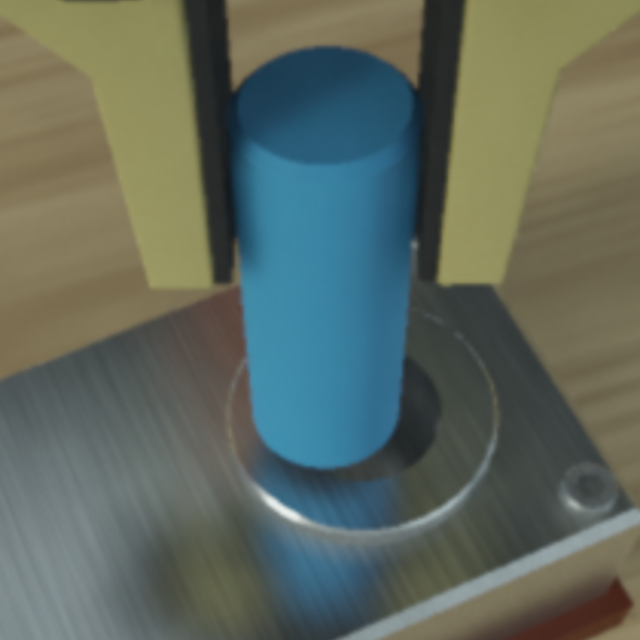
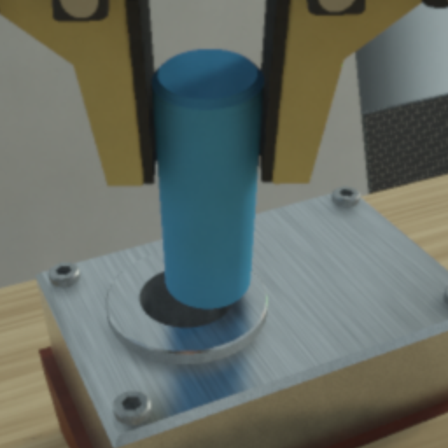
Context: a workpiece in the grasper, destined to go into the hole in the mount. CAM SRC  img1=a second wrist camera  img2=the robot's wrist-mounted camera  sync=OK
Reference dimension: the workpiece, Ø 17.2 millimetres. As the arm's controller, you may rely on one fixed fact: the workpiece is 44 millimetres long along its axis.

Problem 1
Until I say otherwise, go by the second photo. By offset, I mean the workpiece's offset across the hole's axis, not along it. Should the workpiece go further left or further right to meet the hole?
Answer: left
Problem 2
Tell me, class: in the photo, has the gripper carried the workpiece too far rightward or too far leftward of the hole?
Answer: It has carried it too far rightward.
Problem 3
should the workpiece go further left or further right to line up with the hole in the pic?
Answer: further left
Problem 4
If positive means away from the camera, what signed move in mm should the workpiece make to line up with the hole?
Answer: -1.6 mm
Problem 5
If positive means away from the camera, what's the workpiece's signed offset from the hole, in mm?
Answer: +1.6 mm
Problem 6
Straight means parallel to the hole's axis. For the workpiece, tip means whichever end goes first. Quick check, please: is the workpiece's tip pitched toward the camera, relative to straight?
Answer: No
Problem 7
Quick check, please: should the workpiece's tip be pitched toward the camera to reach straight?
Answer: Yes
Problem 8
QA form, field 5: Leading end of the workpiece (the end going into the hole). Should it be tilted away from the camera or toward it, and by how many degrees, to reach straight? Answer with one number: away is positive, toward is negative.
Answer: -6°
